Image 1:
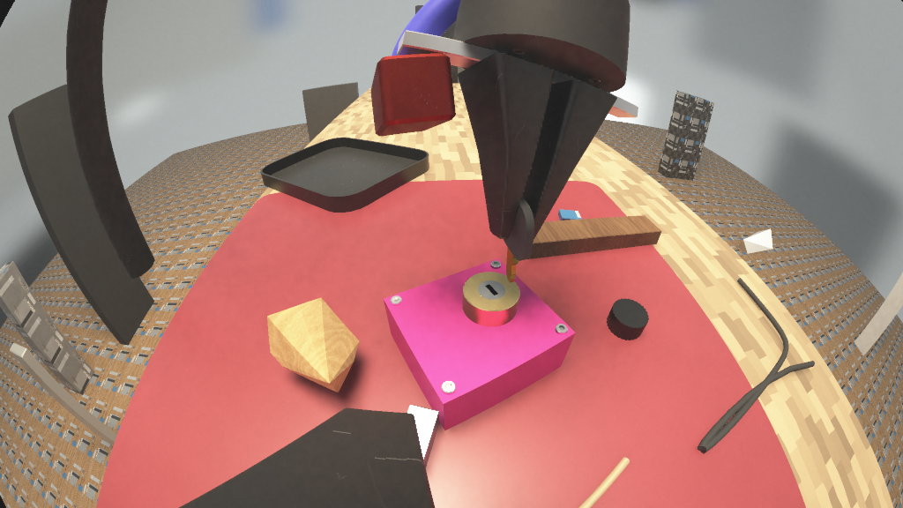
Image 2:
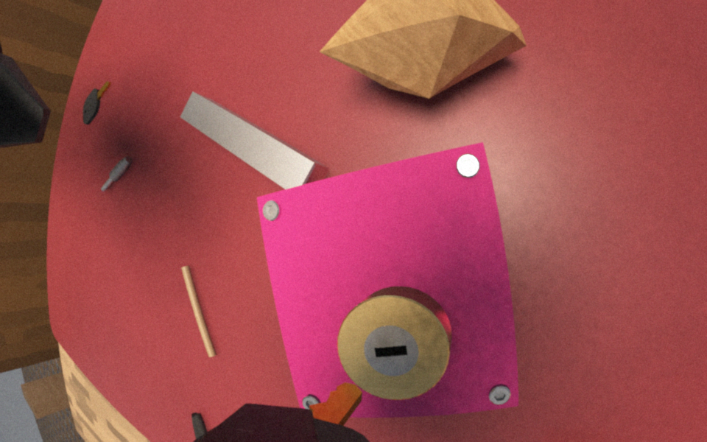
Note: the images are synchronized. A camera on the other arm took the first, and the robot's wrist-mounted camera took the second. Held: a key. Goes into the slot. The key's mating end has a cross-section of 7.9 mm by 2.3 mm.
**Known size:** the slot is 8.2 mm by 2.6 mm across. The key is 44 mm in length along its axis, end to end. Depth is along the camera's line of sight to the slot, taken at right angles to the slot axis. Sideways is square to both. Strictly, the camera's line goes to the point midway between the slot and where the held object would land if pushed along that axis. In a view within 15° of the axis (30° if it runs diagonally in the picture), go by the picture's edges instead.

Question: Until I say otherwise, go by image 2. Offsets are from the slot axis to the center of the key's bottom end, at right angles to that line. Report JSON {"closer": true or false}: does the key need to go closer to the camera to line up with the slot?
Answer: {"closer": true}
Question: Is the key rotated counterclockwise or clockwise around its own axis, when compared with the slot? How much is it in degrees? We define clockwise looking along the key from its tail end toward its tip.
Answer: 14° clockwise
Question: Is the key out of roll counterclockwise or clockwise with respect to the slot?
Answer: Clockwise
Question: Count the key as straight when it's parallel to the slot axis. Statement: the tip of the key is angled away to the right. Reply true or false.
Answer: true
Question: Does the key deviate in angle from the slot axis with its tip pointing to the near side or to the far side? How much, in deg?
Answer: 3° to the far side
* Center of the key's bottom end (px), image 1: (510, 280)
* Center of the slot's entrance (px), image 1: (491, 289)
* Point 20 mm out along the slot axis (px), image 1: (495, 258)
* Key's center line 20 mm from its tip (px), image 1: (513, 246)
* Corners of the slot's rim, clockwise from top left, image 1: (485, 285), (489, 284), (498, 293), (494, 295)
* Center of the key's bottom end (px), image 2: (349, 387)
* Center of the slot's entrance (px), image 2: (390, 351)
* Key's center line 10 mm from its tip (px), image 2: (333, 406)
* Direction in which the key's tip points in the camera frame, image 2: [0.33, 0.05, 0.94]
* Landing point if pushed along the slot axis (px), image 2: (363, 369)
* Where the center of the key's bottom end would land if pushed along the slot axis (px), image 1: (508, 296)
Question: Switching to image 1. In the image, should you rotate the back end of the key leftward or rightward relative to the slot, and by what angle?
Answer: Rightward, 3°
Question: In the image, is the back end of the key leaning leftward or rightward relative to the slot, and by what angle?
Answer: Leftward, 3°
